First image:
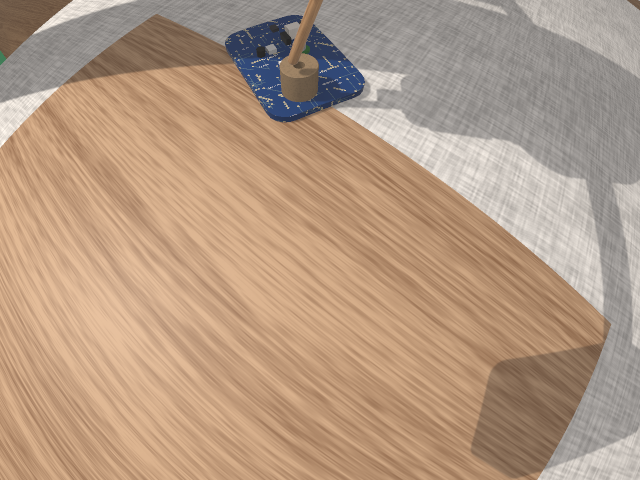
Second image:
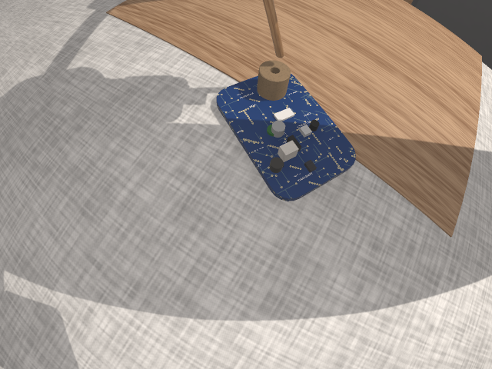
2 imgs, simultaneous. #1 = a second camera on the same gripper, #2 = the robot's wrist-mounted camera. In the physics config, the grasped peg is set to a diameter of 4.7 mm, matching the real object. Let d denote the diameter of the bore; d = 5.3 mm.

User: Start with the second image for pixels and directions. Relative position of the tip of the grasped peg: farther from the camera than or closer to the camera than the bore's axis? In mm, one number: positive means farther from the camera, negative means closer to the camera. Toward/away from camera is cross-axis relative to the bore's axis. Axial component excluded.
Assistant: 5.8

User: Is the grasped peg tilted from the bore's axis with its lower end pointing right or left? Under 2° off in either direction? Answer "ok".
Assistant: right

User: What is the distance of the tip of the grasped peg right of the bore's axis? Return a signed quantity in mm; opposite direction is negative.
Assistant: 1.9
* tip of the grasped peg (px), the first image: [291, 63]
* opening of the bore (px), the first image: [299, 64]
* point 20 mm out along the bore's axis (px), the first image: [298, 29]
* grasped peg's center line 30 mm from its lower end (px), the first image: [312, 8]
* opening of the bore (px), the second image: [275, 70]
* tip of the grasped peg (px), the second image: [280, 57]
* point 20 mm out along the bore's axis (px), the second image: [279, 41]
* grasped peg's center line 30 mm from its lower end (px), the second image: [270, 11]
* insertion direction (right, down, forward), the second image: [-0.05, 0.40, 0.92]
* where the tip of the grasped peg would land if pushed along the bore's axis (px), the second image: [279, 64]
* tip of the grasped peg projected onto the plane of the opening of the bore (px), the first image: [292, 72]

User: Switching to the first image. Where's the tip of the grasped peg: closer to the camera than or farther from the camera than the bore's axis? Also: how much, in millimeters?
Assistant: closer, 5.2 mm
